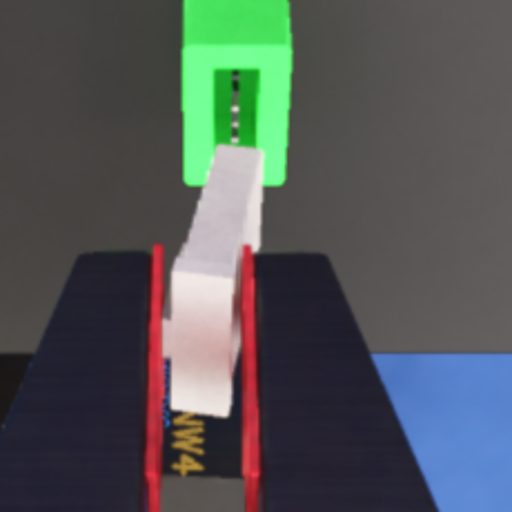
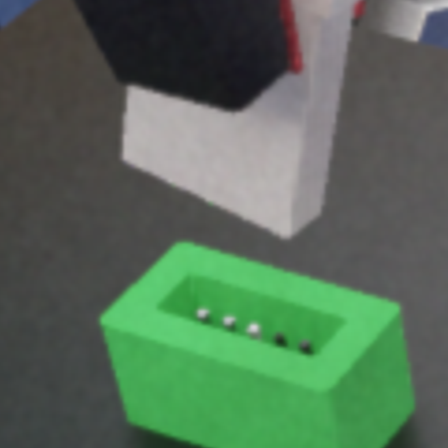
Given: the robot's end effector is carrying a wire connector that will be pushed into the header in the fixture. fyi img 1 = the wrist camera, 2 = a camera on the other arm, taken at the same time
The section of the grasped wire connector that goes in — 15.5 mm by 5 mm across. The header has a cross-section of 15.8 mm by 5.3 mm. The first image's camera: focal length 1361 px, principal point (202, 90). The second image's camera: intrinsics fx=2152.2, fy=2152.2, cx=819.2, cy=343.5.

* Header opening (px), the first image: (235, 118)
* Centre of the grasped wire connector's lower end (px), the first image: (237, 205)
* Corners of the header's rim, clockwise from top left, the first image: (212, 67), (260, 67), (257, 166), (212, 166)
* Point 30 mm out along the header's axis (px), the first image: (241, 334)
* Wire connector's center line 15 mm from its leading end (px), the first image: (214, 295)
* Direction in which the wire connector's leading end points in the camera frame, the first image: [0.18, -0.52, 0.84]
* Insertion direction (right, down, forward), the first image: [0.00, -0.69, 0.73]
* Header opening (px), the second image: (250, 314)
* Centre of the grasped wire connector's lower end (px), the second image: (221, 187)
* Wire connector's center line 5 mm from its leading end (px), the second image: (228, 135)
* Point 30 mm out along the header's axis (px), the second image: (182, 4)
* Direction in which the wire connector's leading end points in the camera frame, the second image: [-0.26, 0.78, 0.57]
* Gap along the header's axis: 13.1 mm
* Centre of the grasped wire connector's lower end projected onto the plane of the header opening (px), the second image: (249, 313)
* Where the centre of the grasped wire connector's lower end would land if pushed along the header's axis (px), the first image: (235, 119)

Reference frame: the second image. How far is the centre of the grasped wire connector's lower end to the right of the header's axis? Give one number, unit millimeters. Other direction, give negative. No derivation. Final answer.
-0.1

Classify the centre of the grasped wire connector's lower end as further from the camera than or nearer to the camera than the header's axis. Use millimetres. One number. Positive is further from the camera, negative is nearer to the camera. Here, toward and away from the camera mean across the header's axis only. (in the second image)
0.1

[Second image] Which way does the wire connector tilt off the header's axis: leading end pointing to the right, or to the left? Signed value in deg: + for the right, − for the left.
-15.6

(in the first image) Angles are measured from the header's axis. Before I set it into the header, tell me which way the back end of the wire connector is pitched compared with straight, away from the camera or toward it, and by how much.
Toward the camera by 12.3°
